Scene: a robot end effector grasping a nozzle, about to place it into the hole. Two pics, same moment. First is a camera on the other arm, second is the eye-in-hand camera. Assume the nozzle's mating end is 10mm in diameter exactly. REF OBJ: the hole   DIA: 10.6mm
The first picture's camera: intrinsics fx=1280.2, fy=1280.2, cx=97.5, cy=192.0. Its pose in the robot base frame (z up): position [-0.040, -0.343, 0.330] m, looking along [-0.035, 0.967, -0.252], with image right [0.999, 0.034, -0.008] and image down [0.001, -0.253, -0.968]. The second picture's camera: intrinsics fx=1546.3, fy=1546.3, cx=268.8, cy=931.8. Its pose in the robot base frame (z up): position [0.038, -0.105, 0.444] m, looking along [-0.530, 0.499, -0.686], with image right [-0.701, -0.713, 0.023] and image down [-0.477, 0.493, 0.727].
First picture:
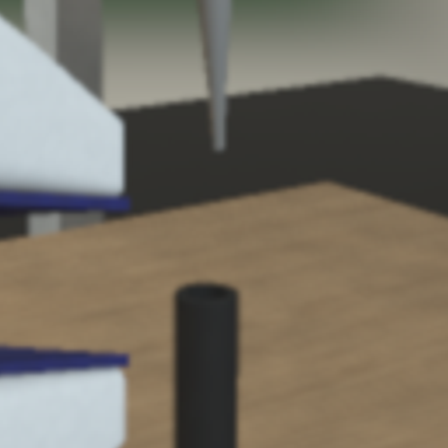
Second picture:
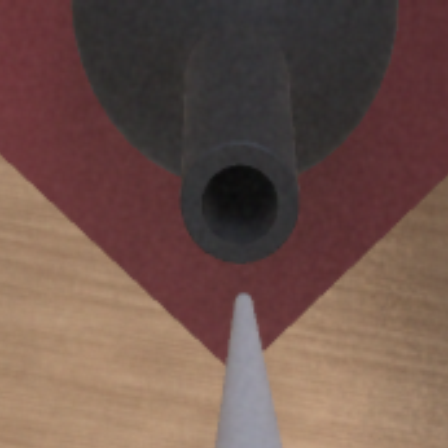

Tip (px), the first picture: [218, 149]
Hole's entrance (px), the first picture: [207, 292]
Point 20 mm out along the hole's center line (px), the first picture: [208, 213]
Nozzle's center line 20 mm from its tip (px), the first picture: [216, 65]
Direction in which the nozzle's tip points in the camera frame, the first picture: [0.05, 0.98, 0.22]
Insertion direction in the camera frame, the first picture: [0.01, 0.97, 0.25]
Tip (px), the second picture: [243, 301]
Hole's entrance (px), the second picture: [240, 205]
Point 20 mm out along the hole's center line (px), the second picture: [241, 268]
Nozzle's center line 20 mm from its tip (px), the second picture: [246, 392]
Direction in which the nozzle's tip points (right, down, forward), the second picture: [-0.03, -0.76, 0.64]
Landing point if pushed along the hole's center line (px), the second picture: [240, 181]
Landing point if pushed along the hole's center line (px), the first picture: [216, 295]
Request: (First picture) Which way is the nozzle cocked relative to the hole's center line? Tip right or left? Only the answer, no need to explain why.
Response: Right
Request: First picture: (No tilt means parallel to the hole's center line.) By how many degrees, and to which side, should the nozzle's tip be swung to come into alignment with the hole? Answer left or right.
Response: 2.6 degrees, left
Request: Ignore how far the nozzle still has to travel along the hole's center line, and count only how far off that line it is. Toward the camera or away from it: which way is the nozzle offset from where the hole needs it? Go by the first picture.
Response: Toward
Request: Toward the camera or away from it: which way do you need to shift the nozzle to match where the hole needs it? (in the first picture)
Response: Away
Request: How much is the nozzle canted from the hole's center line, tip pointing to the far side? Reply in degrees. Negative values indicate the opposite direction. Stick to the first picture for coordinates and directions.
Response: -1.9
